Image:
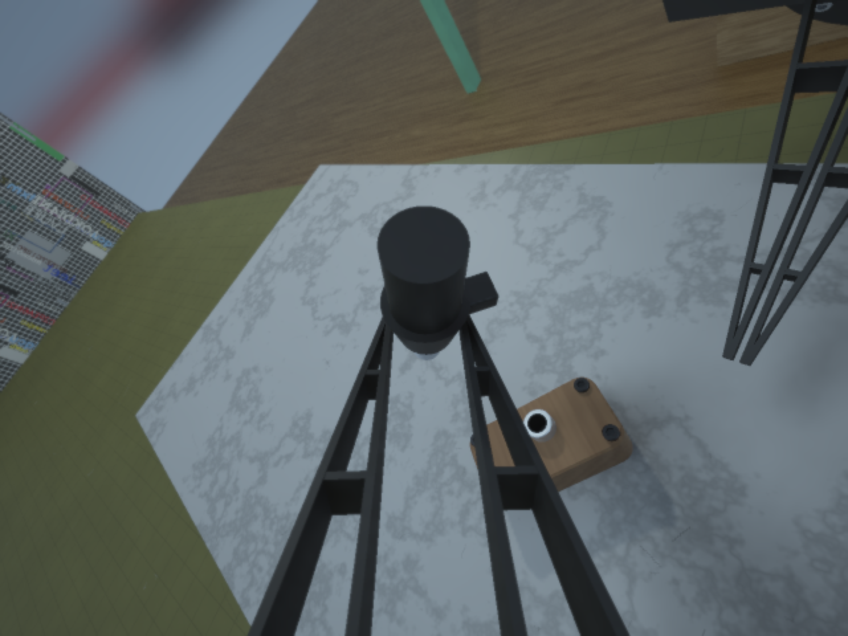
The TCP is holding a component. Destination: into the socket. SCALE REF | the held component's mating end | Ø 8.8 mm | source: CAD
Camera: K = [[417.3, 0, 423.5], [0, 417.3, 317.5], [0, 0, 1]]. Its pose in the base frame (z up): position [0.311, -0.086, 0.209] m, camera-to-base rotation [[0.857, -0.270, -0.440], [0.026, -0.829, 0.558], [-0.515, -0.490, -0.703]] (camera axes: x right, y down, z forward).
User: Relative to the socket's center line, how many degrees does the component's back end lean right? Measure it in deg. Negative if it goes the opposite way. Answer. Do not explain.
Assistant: 29.5

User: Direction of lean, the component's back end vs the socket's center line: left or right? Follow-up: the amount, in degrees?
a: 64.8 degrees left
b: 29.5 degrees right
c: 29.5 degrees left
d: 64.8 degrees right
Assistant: b
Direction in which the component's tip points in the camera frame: [0.02, 0.42, 0.91]

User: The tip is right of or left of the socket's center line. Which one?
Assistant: Left

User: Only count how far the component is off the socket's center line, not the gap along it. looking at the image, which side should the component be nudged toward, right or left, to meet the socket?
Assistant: right

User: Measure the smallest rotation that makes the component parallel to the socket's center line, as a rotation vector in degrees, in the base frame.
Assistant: [-10, -30, 0]
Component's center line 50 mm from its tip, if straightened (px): [317, 253]
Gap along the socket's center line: 80 mm

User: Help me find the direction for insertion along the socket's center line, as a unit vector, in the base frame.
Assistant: [0.00, 0.00, -1.00]

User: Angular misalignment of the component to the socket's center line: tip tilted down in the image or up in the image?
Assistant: Up

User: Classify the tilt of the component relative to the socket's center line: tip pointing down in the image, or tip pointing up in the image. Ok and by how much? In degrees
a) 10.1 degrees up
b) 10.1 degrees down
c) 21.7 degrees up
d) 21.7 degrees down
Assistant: a
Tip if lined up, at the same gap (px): [452, 341]
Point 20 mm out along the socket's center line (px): [521, 407]
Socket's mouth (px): [537, 423]
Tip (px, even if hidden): [426, 347]
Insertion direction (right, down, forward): [0.52, 0.49, 0.70]
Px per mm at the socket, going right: 2.2
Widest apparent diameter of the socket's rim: 20 px
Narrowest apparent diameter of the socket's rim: 19 px
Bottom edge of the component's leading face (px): [426, 360]
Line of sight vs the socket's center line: 25.0 degrees
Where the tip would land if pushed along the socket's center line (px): [517, 425]
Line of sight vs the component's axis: 20.7 degrees

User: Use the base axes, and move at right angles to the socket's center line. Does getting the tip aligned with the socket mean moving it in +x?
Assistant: Yes
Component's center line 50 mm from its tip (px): [424, 263]
